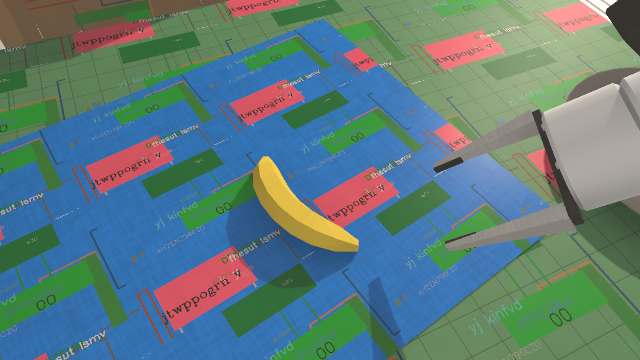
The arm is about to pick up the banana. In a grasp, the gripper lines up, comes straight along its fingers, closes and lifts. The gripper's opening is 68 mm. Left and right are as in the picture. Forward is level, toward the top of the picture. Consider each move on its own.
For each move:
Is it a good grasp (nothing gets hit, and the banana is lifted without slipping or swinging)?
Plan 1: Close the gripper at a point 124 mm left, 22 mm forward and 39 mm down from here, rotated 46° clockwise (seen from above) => Yes.
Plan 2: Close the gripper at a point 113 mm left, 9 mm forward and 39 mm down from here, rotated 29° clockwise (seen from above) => Yes.
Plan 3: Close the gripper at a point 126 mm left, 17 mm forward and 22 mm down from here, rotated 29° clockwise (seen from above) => No.
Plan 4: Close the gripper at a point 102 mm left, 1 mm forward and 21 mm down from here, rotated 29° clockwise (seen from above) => No.
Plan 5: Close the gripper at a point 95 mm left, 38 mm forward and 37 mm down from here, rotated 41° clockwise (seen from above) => No.
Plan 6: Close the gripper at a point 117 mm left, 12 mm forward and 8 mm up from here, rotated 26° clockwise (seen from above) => No.
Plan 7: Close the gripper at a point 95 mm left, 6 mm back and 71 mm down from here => No.
